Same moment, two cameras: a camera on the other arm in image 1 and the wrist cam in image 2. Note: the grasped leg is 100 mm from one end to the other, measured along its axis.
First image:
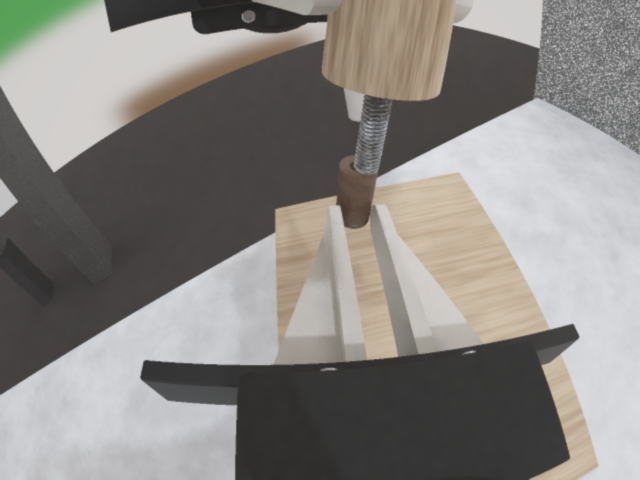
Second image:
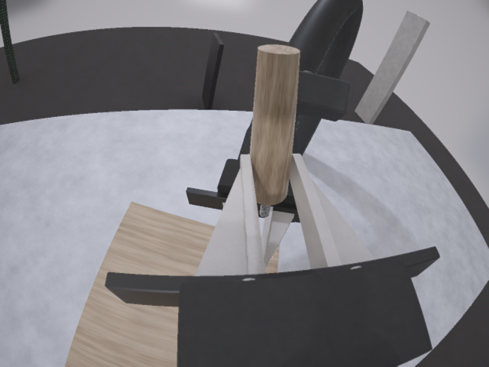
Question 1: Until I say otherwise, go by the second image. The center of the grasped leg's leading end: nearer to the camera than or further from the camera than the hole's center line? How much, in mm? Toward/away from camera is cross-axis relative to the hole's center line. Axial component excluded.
further, 33.5 mm

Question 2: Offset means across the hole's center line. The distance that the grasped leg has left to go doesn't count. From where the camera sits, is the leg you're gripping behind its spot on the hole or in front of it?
Behind

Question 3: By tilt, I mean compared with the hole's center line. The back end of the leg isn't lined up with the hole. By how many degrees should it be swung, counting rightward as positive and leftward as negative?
+2°

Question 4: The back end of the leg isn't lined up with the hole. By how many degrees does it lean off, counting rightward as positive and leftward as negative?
-2°
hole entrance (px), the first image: (359, 166)
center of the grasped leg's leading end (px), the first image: (366, 167)
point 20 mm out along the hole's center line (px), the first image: (365, 117)
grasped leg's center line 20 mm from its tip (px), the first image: (379, 87)
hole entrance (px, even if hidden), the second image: (243, 275)
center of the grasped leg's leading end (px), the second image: (264, 214)
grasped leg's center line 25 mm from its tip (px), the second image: (267, 186)
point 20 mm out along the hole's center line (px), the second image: (244, 262)
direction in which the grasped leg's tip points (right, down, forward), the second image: [0.00, 0.71, 0.71]
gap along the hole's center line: 24.4 mm
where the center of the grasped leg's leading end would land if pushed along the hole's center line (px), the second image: (261, 234)
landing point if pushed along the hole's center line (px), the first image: (355, 236)
